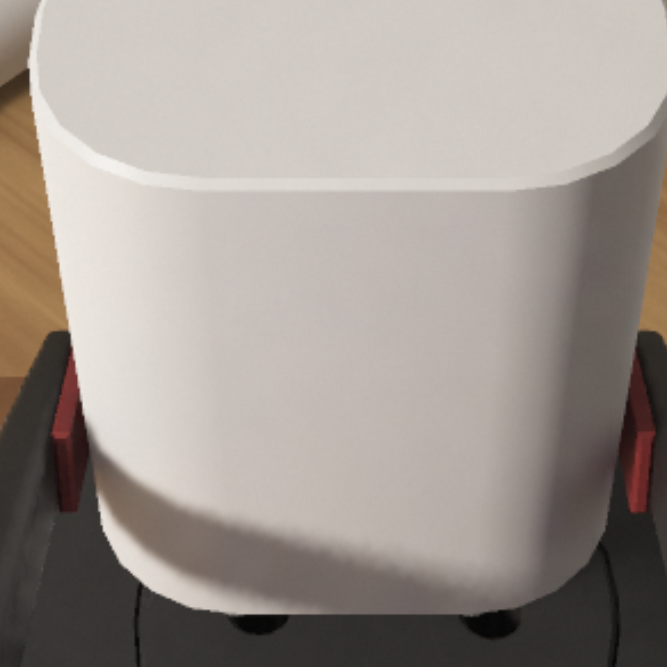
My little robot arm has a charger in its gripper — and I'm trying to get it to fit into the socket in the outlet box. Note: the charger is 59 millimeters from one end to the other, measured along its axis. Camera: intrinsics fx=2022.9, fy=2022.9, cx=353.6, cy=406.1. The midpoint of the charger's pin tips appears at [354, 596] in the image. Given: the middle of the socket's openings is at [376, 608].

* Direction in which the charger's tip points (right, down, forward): [0.00, 0.63, 0.78]
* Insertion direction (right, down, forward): [0.02, 0.63, 0.78]
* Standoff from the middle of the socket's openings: 1.6 mm
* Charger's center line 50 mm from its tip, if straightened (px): [337, 151]
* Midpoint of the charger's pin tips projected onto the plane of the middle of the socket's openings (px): [354, 607]
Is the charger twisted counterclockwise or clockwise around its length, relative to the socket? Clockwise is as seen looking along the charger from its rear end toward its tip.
Counterclockwise
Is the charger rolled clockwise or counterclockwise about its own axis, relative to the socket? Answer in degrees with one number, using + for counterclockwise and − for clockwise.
1.8
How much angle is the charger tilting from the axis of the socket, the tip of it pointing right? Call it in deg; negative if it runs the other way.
-1.1
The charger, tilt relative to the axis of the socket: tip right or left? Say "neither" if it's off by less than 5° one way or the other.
neither
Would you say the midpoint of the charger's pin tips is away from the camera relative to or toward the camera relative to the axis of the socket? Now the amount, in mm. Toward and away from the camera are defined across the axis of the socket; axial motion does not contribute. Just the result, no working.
Away, 0.2 mm
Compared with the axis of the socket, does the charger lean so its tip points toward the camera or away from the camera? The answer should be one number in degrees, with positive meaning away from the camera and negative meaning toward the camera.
-0.2
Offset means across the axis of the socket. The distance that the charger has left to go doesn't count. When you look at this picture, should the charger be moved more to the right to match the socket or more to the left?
right
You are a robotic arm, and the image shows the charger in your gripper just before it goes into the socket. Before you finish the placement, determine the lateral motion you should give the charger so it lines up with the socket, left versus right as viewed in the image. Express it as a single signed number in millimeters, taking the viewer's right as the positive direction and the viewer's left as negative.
+1.8 mm
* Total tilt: 1.2°
